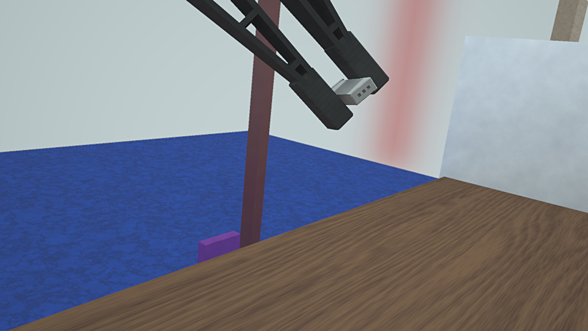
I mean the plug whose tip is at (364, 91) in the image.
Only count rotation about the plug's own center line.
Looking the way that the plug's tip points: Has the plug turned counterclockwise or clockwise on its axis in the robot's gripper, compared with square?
Counterclockwise

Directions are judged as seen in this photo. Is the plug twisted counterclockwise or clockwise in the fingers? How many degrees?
Clockwise, 6°

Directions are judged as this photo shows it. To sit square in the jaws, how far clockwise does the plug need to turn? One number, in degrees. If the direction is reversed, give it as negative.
-6
